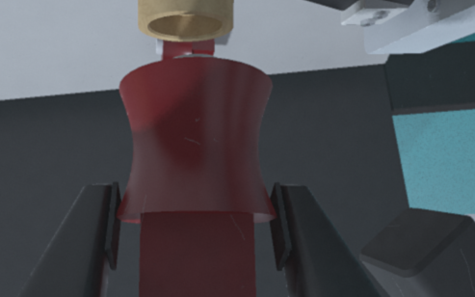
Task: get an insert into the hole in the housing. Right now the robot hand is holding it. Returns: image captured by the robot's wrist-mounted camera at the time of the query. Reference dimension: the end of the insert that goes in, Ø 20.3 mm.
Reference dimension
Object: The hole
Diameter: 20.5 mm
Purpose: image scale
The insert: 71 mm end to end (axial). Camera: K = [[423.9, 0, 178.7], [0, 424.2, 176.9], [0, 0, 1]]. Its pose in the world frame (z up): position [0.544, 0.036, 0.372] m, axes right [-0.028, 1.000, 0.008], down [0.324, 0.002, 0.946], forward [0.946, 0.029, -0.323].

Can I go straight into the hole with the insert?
Not yet. Tilt the insert's tail end 12.8° further from the camera, pivoting on its tip. Shift the insert 2.7 mm to the left. Then slide it straight in.
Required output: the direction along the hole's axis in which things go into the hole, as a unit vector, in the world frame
[-0.36, 0.00, -0.93]
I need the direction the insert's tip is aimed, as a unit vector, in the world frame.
[-0.14, 0.01, -0.99]
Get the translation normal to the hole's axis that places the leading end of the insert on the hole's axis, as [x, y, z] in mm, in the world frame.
[-0.3, -2.7, 0.1]
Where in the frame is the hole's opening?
(185, 27)
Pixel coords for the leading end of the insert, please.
(195, 68)
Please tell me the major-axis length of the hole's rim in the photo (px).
73 px
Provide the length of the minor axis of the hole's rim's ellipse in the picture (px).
23 px
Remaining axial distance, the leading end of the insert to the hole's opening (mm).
11.4 mm
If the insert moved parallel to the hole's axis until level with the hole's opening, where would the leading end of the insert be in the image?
(195, 28)
